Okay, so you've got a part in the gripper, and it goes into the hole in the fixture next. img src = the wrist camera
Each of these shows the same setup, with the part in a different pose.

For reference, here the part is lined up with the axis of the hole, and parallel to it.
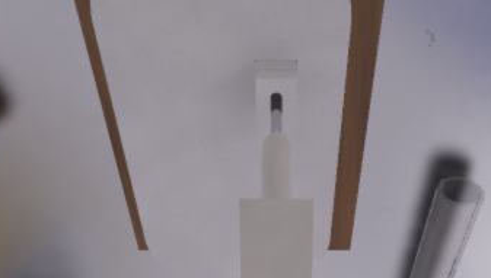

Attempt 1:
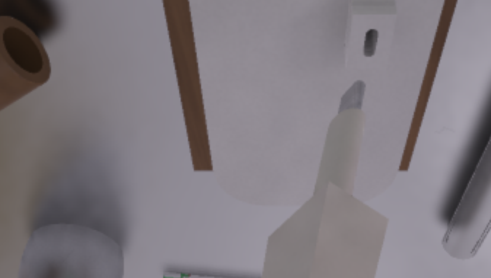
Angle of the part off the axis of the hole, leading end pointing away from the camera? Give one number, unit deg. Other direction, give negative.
6
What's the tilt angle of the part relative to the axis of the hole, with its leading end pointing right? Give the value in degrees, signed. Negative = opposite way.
10
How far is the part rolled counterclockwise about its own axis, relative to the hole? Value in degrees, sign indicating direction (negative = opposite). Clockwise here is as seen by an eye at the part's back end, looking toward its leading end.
-32
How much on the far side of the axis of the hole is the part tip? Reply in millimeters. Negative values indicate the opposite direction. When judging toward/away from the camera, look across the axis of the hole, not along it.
-0.7
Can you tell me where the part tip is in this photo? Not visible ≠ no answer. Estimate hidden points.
(353, 91)
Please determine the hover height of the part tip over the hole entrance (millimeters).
11.0 mm

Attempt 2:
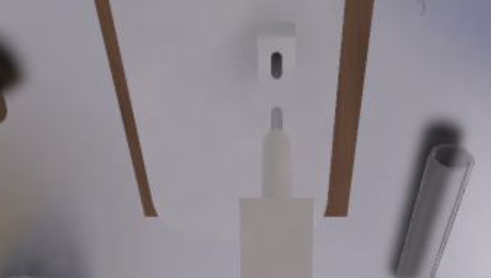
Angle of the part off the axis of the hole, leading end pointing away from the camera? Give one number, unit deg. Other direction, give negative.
0
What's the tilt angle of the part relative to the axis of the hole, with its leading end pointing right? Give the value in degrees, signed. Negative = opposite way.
0
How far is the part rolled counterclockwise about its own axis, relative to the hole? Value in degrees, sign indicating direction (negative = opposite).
0
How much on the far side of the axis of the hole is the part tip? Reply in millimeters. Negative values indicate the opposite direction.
0.1
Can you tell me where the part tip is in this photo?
(276, 119)
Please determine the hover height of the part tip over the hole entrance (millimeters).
16.9 mm

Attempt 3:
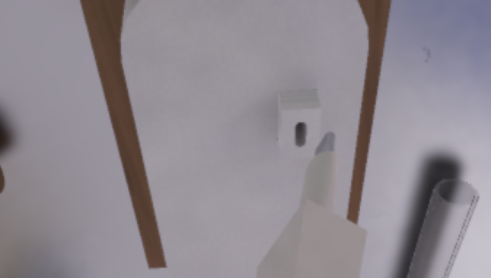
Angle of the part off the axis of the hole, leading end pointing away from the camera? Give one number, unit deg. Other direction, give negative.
9
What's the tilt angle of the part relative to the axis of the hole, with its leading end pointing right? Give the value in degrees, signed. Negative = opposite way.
12
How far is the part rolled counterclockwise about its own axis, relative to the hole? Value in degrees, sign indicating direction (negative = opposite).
-27
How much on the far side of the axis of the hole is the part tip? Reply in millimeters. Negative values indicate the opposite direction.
-1.8
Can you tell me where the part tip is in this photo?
(325, 143)
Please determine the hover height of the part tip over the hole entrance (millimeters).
6.7 mm

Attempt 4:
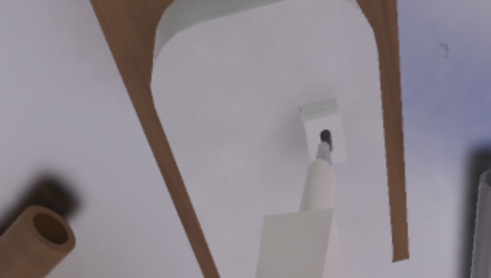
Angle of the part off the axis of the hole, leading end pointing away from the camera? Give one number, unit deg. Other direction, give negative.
7
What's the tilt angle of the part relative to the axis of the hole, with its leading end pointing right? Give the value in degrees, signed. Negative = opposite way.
13
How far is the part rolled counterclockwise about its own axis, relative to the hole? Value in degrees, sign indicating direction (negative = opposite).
1
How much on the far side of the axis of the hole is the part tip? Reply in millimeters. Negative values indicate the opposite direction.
-4.0
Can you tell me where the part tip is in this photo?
(325, 154)
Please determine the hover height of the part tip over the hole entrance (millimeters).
10.2 mm

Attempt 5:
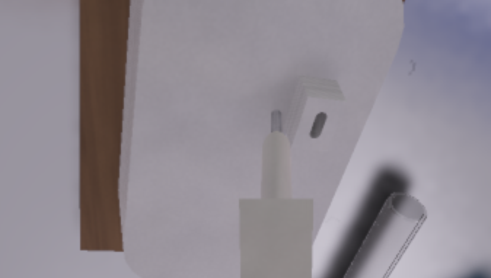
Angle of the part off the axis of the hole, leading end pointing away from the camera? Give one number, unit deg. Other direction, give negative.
7
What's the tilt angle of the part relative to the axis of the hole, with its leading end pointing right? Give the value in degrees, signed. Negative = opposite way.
10
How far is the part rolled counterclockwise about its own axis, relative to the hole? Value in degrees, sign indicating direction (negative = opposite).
15
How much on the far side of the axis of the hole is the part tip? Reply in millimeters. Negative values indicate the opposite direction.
-4.2
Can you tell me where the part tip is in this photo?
(276, 122)
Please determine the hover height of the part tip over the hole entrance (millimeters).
0.4 mm

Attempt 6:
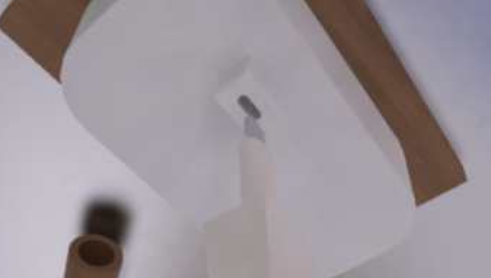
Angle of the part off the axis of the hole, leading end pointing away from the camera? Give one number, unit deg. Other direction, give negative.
1
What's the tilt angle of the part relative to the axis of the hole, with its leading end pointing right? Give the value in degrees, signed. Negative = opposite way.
-3
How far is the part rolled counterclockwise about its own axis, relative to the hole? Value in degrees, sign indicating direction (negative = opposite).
-7
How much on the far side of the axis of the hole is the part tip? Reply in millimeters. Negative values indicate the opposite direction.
1.0
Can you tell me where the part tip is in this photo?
(254, 127)
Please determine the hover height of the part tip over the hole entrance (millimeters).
4.0 mm

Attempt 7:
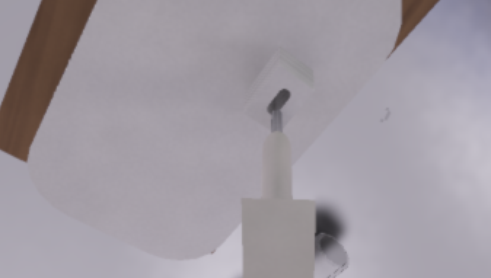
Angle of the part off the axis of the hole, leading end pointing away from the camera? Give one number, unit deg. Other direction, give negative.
0
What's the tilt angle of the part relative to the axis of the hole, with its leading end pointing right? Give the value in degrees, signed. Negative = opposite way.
0
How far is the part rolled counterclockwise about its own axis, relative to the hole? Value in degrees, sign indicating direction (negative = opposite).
34
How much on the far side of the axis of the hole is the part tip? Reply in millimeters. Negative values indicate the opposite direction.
3.1
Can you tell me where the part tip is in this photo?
(276, 122)
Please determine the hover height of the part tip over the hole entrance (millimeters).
0.9 mm
